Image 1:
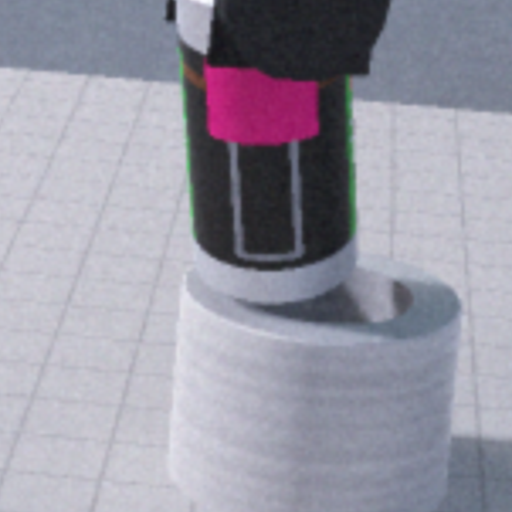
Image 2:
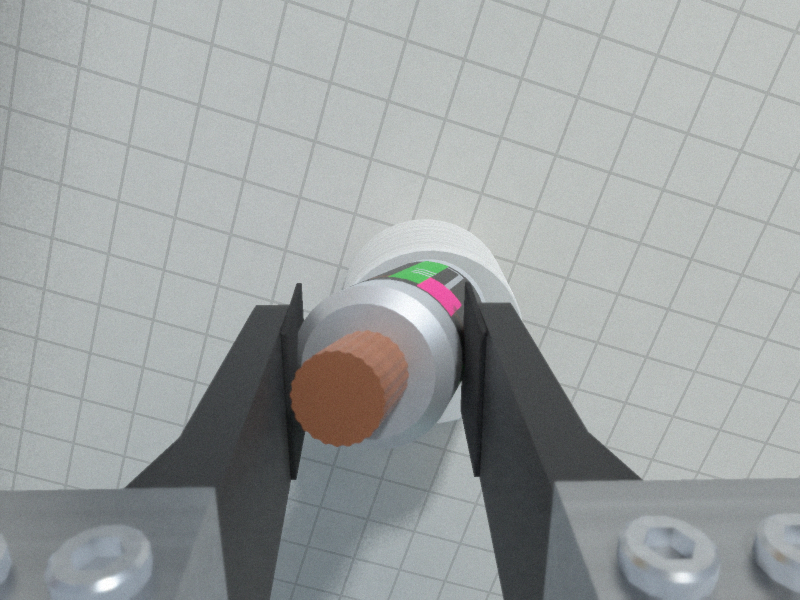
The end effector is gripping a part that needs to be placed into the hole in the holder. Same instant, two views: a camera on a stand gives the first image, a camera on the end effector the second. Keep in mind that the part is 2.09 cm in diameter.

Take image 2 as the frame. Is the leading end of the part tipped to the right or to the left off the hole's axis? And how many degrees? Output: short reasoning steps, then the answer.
Leading end at (431, 315)
50 mm back along its center line: (356, 381)
If it were straight, that would be at (452, 461)
The difference has a component of 84.3 px to the left
At about 8.61 px/mm, that's 84.3 / 8.61 = 9.8 mm
Its rear end leans asin(9.8 / 50) = 11° that way, so its leading end points to the right
Final answer: 11° right
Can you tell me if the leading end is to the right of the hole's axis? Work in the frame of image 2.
Yes
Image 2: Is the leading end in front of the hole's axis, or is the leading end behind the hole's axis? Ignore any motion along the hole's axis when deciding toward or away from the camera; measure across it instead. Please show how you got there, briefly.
Image 2: leading end at (431, 315), hole at (429, 340)
Image 1: leading end at (276, 268), hole at (322, 291)
Let g be the gap along the axis, d the offset away from image 2's camera, and s the offset to the right in image 2
s ≈ 1.1 mm
In image 2 it looks -4.6 mm out along the axis: 0.38 g + 0.93 d - 0.01 s = -4.6
In image 1 it looks 2.4 mm out along the axis: 0.94 g + 0.14 d + 0.31 s = 2.4
Solving: g = 3.1 mm, d = -6.2 mm
Final answer: In front
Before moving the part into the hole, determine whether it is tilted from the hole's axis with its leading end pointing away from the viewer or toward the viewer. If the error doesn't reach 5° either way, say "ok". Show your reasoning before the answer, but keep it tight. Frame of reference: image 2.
Leading end at (431, 315)
50 mm back along its center line: (356, 381)
If it were straight, that would be at (452, 461)
The difference has a component of 81.6 px toward the viewer
At about 7.7 px/mm, that's 81.6 / 7.7 = 10.6 mm
Its rear end leans asin(10.6 / 50) = 12° that way, so its leading end points away from the viewer
Final answer: Away
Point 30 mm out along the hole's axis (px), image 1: (342, 66)
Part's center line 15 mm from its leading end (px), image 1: (271, 168)
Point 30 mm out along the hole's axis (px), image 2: (438, 415)
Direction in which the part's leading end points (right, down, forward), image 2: [0.22, -0.13, 0.97]
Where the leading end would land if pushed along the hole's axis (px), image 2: (431, 309)
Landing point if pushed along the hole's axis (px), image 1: (274, 290)
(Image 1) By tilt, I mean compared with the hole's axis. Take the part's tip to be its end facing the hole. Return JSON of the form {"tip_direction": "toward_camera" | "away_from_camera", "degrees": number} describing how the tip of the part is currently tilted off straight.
{"tip_direction": "away_from_camera", "degrees": 16}
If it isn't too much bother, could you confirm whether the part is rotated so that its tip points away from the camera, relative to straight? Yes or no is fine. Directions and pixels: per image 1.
Yes
